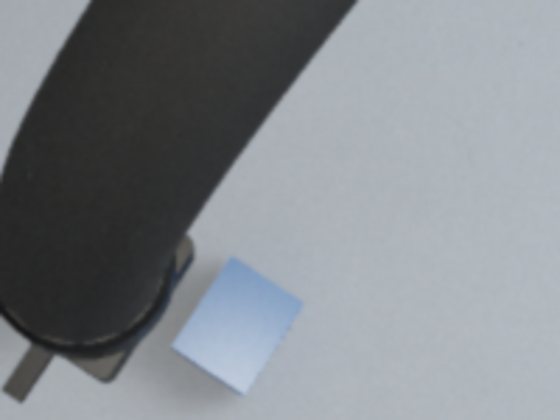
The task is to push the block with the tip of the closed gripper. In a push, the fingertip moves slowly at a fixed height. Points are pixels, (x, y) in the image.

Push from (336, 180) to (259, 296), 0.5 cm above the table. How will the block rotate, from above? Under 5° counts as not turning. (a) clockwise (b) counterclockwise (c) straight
c

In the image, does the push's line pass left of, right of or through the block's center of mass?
Through it

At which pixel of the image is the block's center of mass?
(237, 326)

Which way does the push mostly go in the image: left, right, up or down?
down
